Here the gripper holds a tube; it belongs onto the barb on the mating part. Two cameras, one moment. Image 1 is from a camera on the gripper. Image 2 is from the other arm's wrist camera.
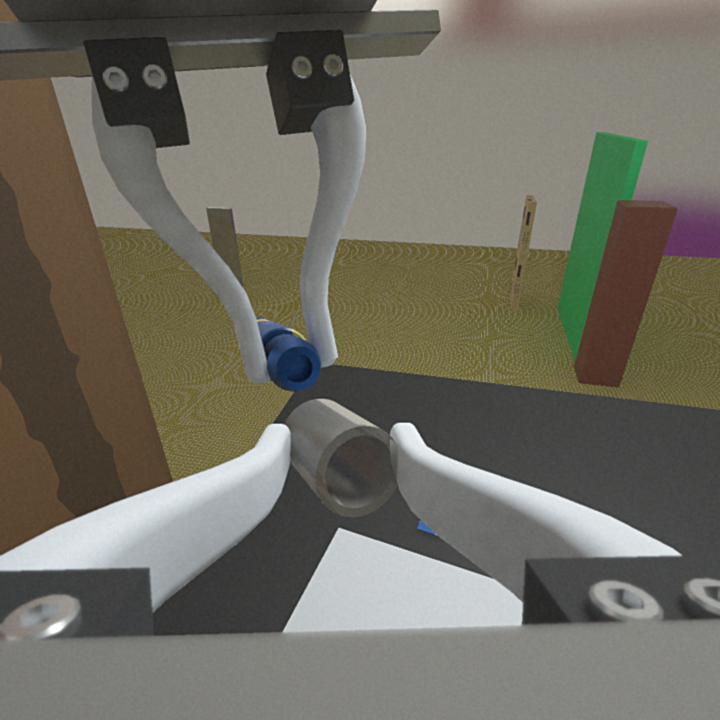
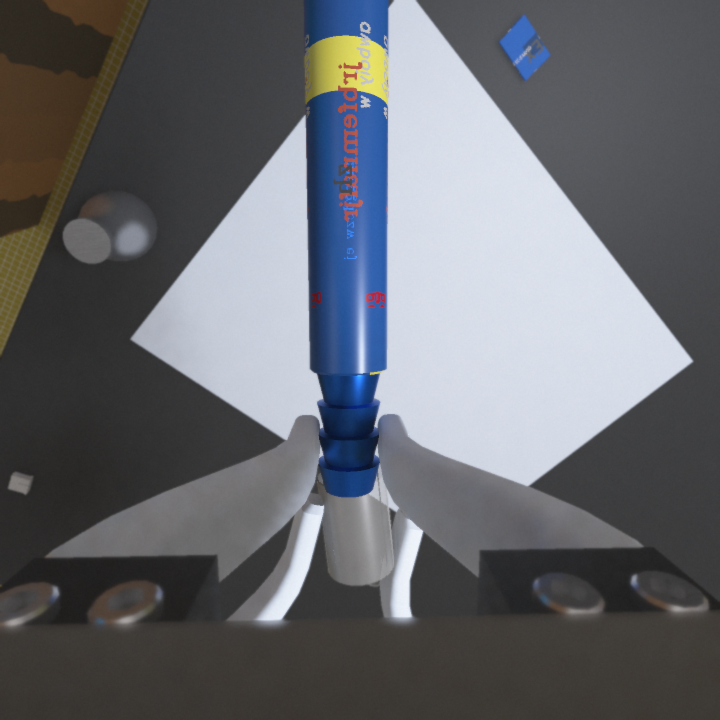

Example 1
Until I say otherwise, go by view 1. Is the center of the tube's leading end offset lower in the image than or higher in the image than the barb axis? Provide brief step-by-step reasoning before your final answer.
Leading end at [317, 434], barb at [298, 368]
Gap along the axis ≈ 3.3 mm
Pushed straight on, it lands at [314, 431]
Its miss has a component of 64.0 px toward the bottom of the picture
Scale that way ≈ 3.57 px/mm
Offset = 64.0 / 3.57 = 17.9 mm
Answer: Lower
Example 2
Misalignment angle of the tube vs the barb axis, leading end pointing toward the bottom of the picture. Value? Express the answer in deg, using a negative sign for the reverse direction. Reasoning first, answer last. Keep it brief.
Leading end at [317, 434]
20 mm back along its center line: [345, 458]
If it were straight, that would be at [336, 459]
The difference has a component of 0.2 px toward the top of the picture
At about 4.2 px/mm, that's 0.2 / 4.2 = 0.0 mm
Its tail end leans asin(0.0 / 20) = 0° that way
Answer: 0
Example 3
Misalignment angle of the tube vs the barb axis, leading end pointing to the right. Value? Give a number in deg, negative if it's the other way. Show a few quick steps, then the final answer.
Leading end at [317, 434]
20 mm back along its center line: [345, 458]
If it were straight, that would be at [336, 459]
The difference has a component of 8.9 px to the right
At about 4.24 px/mm, that's 8.9 / 4.24 = 2.1 mm
Its tail end leans asin(2.1 / 20) = 6° that way, so its leading end points to the left
Answer: -6
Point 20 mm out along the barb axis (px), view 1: [314, 381]
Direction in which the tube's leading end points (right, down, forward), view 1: [-0.40, -0.12, 0.91]
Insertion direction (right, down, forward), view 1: [-0.31, -0.13, 0.94]
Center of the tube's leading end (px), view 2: [350, 472]
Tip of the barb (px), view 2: [349, 487]
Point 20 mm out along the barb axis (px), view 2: [349, 563]
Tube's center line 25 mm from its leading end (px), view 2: [359, 552]
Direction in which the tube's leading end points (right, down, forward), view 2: [-0.11, -0.99, -0.14]
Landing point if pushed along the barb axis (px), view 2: [350, 461]
